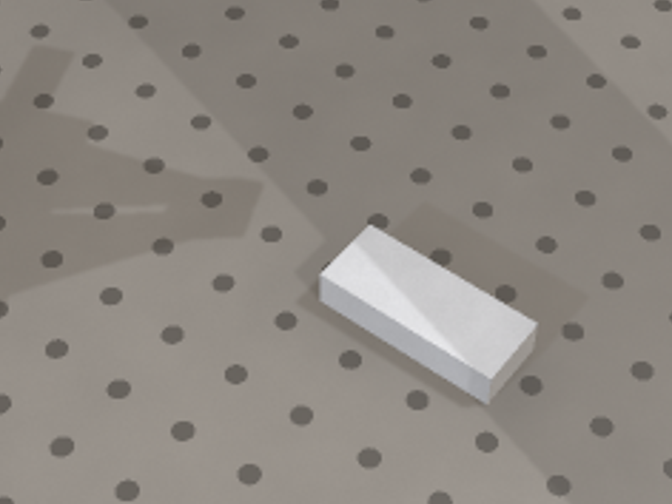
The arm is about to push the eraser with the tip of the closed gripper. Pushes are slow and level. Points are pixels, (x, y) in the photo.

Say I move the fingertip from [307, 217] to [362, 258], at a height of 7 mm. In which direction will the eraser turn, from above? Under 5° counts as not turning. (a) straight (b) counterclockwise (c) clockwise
a

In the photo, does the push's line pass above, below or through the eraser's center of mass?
Through it

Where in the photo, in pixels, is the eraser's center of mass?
[427, 312]

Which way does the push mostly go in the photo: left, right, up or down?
right
